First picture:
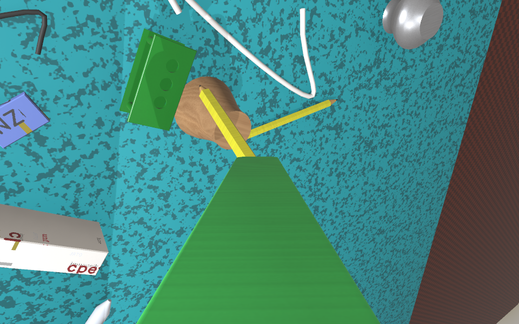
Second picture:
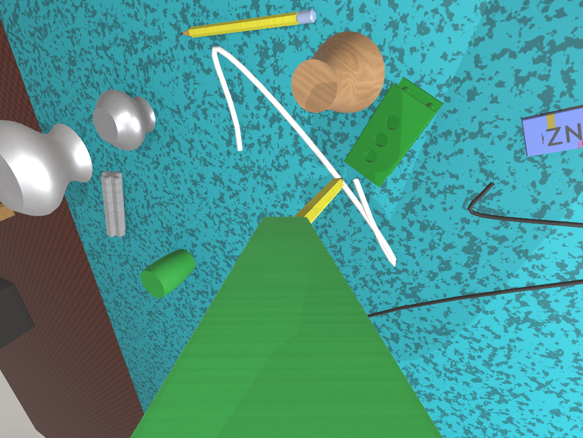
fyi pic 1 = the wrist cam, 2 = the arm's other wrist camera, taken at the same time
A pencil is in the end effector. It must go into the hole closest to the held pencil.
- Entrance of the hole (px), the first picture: [172, 66]
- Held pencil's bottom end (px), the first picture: [199, 85]
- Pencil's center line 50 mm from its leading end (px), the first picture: [230, 132]
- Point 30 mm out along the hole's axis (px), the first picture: [190, 78]
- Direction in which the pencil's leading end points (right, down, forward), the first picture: [-0.40, -0.56, 0.73]
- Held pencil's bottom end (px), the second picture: [342, 178]
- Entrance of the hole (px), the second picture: [370, 155]
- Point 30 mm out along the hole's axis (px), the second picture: [352, 172]
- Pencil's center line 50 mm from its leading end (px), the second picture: [312, 209]
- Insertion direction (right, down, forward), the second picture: [0.49, -0.43, 0.75]
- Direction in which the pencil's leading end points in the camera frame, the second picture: [0.37, -0.36, 0.86]
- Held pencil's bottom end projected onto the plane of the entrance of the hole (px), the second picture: [369, 154]
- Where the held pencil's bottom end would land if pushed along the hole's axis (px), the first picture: [173, 67]
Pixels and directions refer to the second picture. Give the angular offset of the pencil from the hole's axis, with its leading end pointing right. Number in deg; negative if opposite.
-8
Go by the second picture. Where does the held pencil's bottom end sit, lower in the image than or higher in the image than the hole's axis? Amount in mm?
Higher, 0.9 mm
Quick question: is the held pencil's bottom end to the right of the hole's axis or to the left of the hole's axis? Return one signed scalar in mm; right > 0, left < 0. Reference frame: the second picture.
-0.6
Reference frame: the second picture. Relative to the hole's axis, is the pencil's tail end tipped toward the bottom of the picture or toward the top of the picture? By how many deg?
Up, 7°
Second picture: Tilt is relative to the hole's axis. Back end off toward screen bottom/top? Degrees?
Toward screen top, 7°
